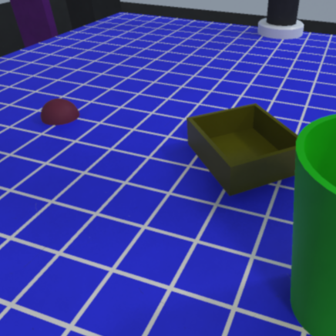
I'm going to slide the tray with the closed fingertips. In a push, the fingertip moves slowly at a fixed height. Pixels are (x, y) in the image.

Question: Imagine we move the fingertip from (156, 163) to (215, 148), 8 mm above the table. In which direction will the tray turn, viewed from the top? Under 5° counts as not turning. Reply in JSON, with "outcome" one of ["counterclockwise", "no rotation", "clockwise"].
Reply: {"outcome": "clockwise"}
